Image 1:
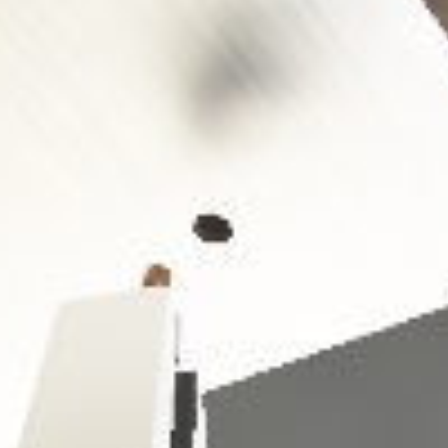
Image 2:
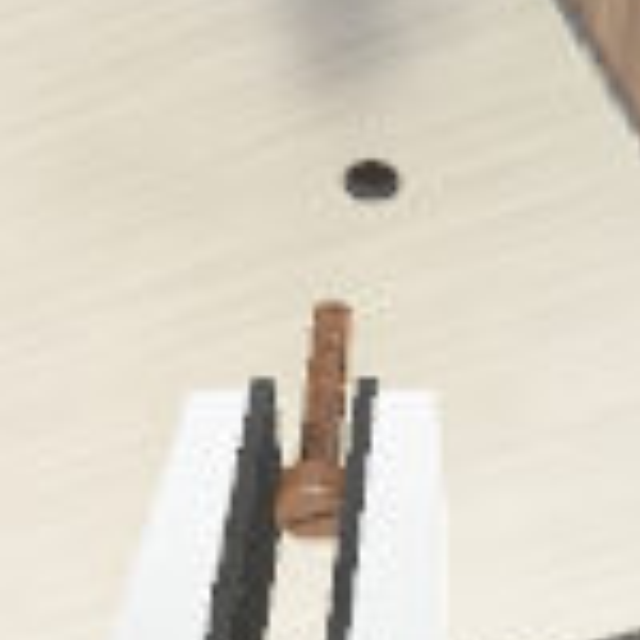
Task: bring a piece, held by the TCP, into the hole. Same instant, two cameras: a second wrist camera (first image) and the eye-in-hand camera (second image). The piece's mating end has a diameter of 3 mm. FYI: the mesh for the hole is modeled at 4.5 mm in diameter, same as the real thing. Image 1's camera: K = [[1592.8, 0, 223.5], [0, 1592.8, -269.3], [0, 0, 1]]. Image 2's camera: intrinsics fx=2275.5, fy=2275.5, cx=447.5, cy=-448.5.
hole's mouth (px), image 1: (212, 229)
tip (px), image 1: (159, 274)
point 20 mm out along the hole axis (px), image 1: (172, 368)
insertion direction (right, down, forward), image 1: [0.19, -0.42, 0.89]
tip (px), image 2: (333, 313)
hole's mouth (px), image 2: (371, 181)
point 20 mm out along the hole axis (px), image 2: (361, 398)
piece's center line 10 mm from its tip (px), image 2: (322, 428)
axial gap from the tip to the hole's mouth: 9.8 mm
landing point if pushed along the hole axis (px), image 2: (339, 212)
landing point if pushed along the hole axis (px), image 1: (179, 211)

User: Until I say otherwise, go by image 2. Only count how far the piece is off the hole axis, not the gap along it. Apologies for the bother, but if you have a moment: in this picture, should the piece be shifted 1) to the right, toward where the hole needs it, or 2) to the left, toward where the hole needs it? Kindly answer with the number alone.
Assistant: 1

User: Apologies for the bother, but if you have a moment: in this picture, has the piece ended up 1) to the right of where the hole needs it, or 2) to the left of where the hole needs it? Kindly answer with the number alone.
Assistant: 2

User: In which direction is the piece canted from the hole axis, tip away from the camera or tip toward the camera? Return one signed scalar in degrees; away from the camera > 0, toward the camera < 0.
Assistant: -1

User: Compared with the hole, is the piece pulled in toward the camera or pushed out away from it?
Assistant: Pushed out

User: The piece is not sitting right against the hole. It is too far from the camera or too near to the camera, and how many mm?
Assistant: Too far from the camera, by 3.5 mm.
